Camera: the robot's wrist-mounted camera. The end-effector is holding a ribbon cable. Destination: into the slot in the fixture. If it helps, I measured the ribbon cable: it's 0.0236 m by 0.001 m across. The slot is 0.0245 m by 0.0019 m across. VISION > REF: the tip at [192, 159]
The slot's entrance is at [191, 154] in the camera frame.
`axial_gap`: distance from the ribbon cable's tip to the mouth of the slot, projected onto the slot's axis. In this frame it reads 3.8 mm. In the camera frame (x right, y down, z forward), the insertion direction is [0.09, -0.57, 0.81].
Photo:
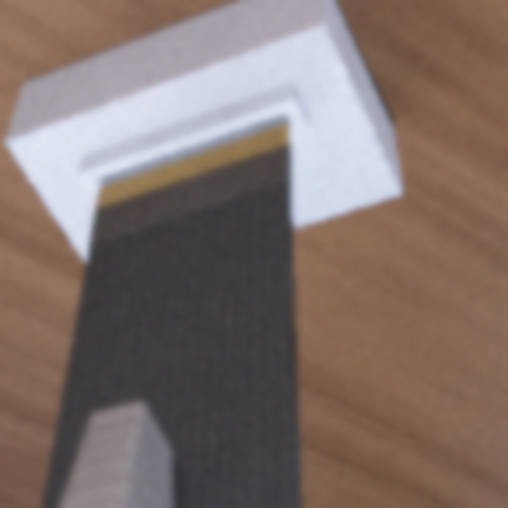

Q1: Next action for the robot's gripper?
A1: Shift the ribbon cable 2 mm to the far side. Then push it straight in.

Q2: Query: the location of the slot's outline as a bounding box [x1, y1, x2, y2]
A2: [95, 114, 292, 191]

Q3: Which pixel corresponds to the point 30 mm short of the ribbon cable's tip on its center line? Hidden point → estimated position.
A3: [176, 351]

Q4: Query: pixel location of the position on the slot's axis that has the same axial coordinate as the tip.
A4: [189, 174]

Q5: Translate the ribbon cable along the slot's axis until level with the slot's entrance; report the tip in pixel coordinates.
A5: [193, 139]
